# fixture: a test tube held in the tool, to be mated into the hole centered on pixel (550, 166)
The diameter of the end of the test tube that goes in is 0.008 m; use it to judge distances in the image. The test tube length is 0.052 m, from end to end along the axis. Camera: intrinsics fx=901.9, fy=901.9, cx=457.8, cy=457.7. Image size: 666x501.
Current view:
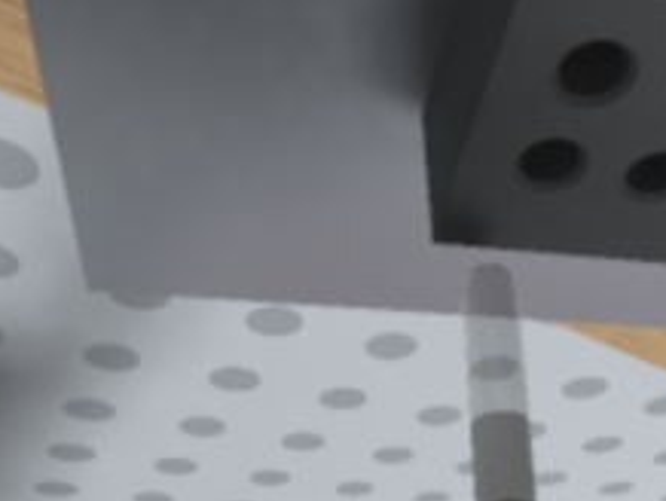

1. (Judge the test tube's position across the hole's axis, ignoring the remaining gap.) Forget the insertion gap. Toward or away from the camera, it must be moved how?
Toward the camera
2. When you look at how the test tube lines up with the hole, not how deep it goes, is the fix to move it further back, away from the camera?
No
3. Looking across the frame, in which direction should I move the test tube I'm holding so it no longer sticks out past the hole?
To the right.
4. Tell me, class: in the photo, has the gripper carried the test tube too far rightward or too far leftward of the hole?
It has carried it too far leftward.
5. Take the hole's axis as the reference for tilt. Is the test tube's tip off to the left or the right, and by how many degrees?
The right, 2°
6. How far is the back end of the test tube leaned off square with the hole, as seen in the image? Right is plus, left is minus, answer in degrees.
-2°
